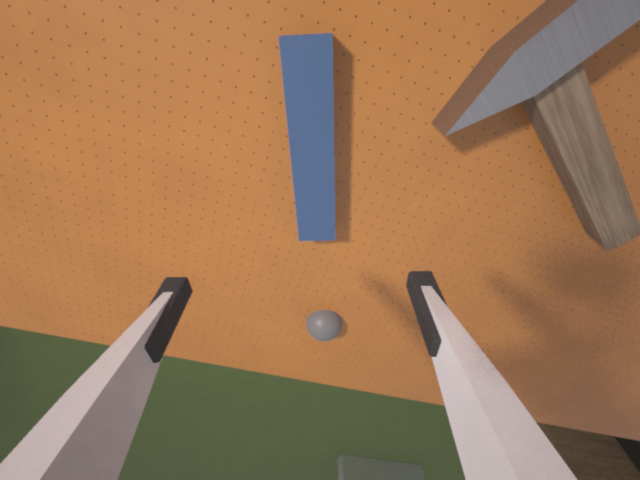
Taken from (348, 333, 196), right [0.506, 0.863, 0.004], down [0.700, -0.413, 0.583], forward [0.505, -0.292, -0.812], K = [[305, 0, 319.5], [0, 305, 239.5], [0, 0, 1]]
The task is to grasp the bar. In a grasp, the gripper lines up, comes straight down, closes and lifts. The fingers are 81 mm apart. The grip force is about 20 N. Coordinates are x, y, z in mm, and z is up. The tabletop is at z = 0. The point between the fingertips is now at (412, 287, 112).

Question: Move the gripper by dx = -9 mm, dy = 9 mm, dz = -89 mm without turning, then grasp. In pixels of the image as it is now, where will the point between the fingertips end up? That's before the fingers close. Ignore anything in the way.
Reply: (311, 161)

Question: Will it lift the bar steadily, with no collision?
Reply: No
